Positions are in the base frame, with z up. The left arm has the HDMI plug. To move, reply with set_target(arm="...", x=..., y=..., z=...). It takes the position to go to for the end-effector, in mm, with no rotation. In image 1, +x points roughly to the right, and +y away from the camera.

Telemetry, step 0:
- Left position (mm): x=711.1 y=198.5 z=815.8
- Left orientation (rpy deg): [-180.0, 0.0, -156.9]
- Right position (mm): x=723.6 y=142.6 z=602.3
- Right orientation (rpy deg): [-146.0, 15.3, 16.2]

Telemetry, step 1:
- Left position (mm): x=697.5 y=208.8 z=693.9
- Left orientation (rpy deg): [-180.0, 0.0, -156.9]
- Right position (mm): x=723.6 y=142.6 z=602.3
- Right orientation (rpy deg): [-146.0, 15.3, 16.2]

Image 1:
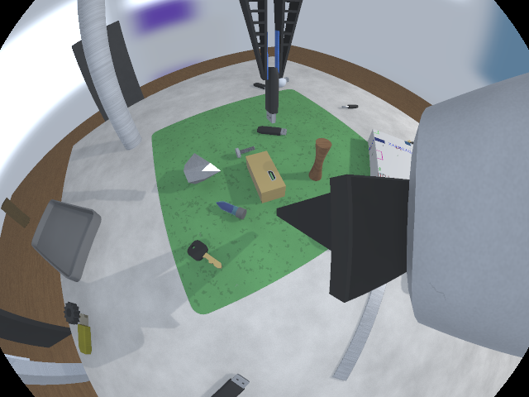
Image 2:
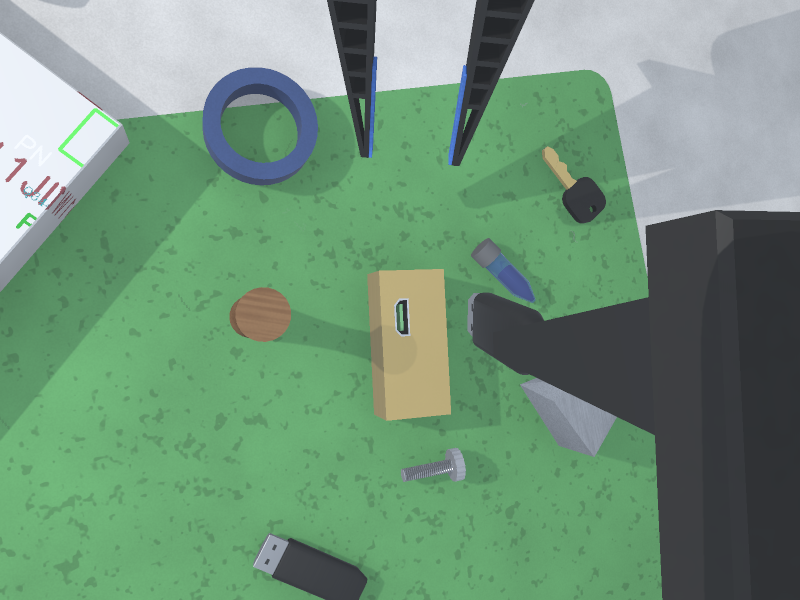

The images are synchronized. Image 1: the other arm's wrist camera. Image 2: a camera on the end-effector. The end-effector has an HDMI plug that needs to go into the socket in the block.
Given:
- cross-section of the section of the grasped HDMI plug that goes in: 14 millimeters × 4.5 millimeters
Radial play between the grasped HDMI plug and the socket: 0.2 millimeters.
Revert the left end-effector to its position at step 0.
set_target(arm="left", x=711.1, y=198.5, z=815.8)
